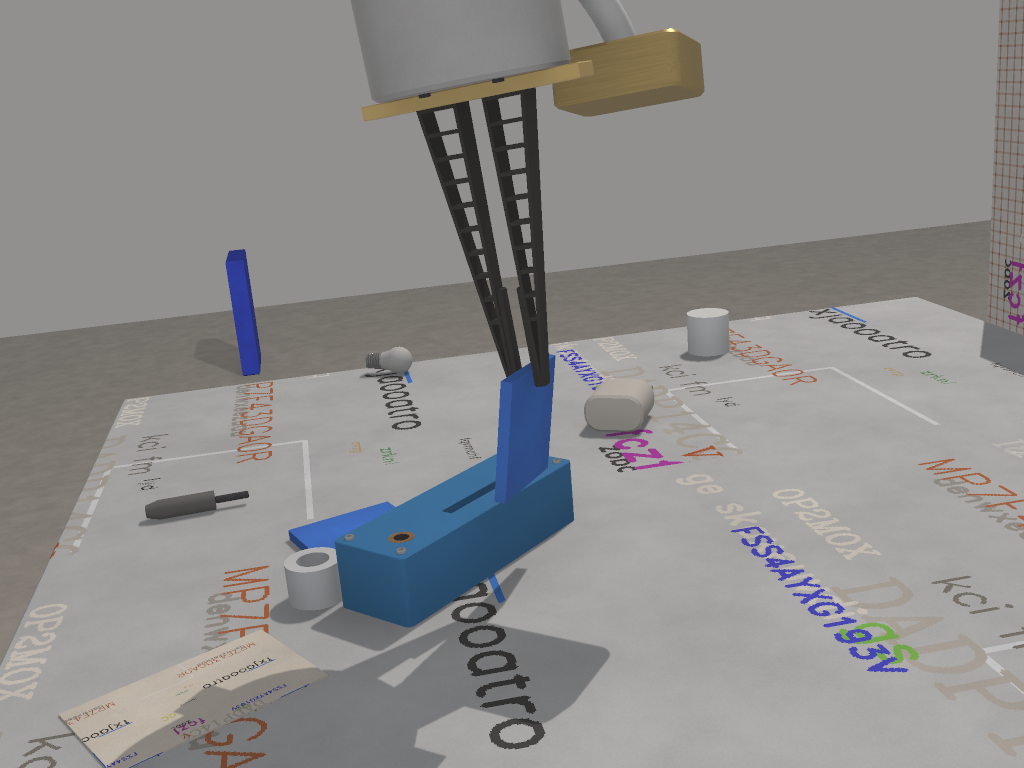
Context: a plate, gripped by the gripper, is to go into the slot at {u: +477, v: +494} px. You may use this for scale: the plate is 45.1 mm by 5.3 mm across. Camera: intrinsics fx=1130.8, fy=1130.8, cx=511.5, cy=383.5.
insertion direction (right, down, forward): [0.08, 0.96, 0.28]

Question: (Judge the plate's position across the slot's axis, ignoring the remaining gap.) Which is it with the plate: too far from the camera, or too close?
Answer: Too close to the camera, 15.5 mm.

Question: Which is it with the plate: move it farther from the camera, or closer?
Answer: Move it farther from the camera, 15.5 mm.

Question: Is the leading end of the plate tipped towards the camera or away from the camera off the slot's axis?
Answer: away

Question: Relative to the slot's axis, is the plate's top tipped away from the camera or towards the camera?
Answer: towards
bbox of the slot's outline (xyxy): [441, 476, 512, 513]

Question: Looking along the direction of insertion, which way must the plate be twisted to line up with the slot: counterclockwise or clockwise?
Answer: clockwise

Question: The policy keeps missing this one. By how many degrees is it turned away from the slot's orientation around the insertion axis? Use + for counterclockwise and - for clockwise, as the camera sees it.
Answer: 11°

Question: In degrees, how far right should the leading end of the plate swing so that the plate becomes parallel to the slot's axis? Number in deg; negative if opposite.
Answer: 7

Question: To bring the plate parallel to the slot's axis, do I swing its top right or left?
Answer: left
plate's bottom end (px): [522, 484]
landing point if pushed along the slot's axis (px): [523, 502]
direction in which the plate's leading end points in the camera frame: [-0.05, 0.94, 0.34]
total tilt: 8°
